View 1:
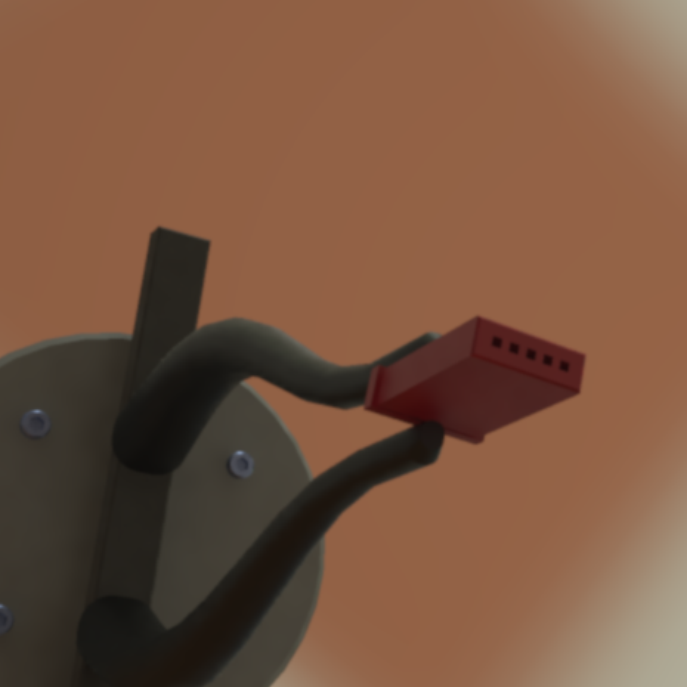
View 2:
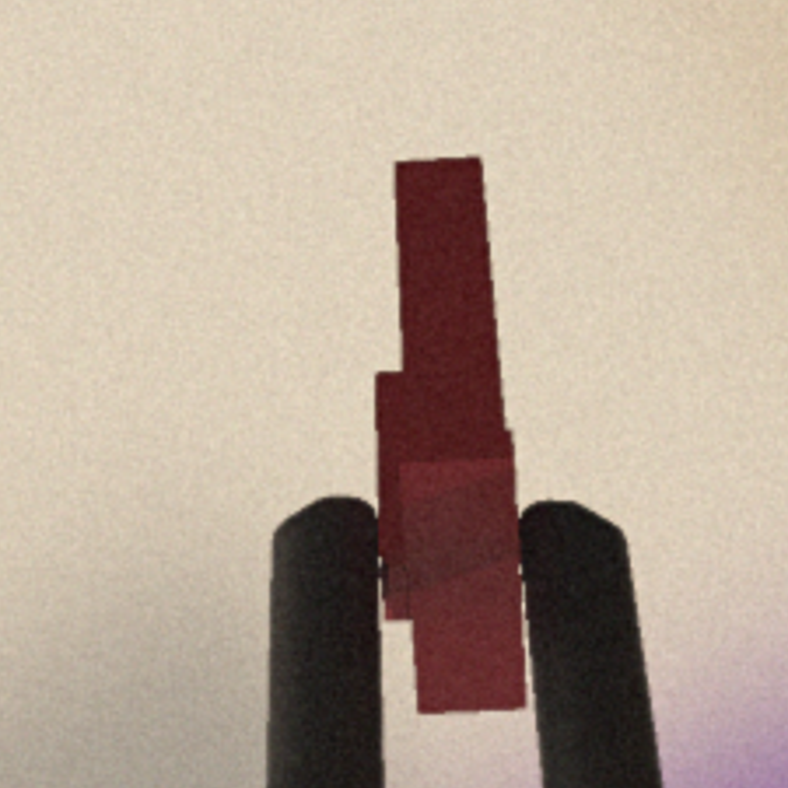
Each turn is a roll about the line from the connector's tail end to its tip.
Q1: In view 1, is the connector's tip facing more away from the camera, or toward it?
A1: toward

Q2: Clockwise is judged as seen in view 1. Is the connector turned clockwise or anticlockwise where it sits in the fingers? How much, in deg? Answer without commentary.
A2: clockwise, 5 degrees
